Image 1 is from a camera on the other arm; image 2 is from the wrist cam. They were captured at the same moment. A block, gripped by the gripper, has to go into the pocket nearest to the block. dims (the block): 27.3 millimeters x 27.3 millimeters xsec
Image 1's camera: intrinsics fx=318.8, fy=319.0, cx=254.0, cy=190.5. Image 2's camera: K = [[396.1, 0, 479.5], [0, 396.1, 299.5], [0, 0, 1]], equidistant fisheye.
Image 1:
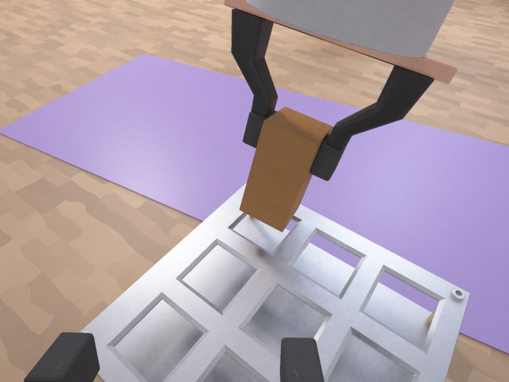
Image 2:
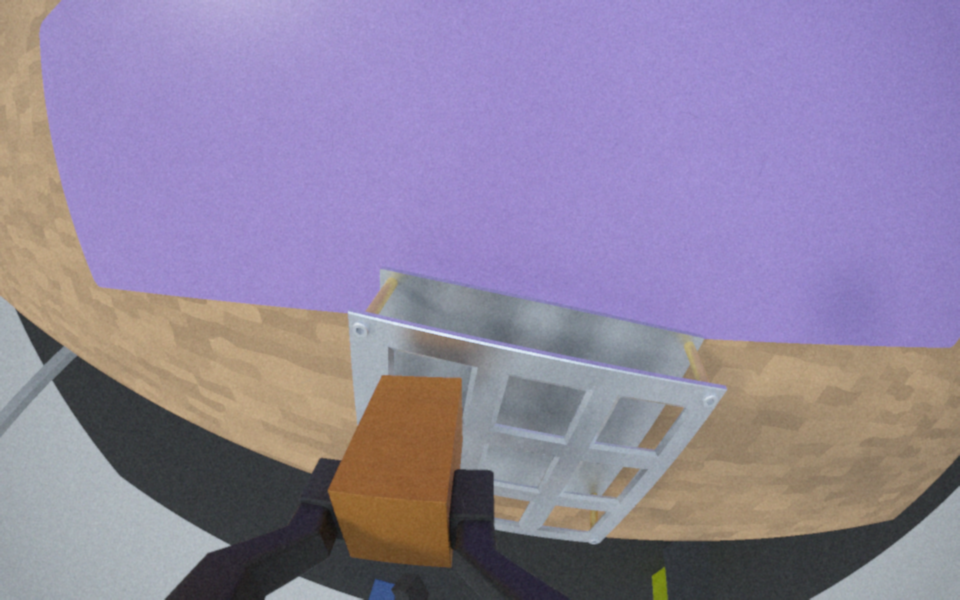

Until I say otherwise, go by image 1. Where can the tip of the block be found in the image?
(270, 209)

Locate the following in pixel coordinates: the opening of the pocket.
(265, 224)

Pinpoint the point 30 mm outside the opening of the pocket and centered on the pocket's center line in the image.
(267, 189)

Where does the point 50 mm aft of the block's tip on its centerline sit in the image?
(296, 133)

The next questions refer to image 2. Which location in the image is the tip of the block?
(423, 409)

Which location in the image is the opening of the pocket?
(429, 388)

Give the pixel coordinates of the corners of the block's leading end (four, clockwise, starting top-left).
(382, 374), (461, 377), (462, 440), (390, 437)

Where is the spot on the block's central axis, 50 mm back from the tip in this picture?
(396, 518)

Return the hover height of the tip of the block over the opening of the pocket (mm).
12 mm

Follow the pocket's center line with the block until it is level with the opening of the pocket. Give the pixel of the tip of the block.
(432, 385)

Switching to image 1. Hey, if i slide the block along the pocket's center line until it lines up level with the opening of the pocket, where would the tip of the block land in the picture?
(269, 222)

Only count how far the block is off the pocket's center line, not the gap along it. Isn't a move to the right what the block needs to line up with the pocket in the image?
No

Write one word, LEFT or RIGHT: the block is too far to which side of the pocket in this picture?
RIGHT

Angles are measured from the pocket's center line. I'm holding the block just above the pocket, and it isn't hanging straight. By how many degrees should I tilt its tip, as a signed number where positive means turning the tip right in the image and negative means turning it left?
12°

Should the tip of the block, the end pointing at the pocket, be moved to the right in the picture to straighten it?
Yes

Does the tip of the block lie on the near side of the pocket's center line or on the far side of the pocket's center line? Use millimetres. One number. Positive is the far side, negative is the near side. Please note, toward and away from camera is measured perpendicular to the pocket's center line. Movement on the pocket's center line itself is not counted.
1

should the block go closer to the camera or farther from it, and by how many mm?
closer to the camera, 1 mm

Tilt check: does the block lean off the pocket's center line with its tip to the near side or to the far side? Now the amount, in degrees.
Near side, 9°

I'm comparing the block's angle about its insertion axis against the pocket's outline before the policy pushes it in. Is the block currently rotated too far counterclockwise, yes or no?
Yes.

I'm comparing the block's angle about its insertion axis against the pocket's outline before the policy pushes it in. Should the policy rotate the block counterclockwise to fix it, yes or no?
No.
